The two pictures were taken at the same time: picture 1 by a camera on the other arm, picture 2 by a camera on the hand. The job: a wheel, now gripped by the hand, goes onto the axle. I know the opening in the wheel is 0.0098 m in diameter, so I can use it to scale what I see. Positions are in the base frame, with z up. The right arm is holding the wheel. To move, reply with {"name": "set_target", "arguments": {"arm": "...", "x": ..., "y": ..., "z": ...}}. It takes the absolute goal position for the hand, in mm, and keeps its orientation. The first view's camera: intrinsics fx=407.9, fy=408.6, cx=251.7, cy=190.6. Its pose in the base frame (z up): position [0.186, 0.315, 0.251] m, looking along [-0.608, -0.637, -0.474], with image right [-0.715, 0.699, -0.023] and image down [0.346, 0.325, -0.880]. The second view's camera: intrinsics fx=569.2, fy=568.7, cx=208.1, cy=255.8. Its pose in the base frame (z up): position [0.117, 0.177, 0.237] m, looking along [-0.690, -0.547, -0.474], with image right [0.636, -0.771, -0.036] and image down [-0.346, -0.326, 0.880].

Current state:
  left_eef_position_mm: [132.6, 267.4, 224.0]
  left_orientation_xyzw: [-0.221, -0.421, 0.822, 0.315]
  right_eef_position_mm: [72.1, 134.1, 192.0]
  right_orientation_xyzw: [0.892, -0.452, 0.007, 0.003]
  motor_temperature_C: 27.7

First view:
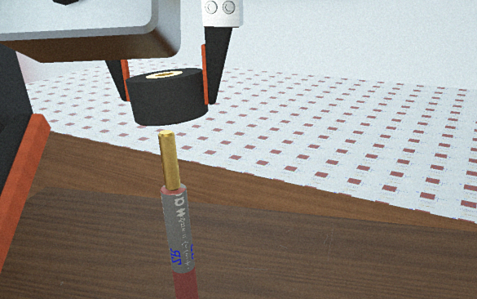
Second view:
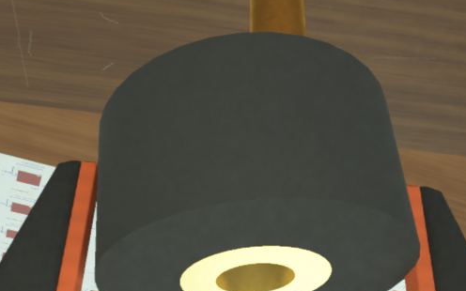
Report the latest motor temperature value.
27.7 C
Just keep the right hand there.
{"name": "set_target", "arguments": {"arm": "right", "x": 72.1, "y": 134.1, "z": 192.0}}
